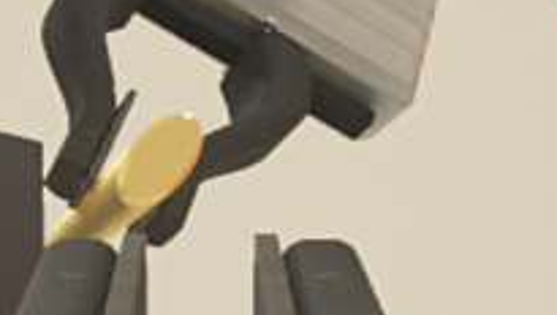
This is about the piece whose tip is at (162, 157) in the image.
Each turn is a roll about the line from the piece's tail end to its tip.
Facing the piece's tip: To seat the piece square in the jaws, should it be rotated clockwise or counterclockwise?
Counterclockwise
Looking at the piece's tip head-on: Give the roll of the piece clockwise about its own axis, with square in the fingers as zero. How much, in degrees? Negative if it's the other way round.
14
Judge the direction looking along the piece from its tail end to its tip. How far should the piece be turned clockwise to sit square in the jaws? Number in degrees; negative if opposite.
14
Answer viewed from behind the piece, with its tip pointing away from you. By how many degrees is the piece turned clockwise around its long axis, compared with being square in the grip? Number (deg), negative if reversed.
-14
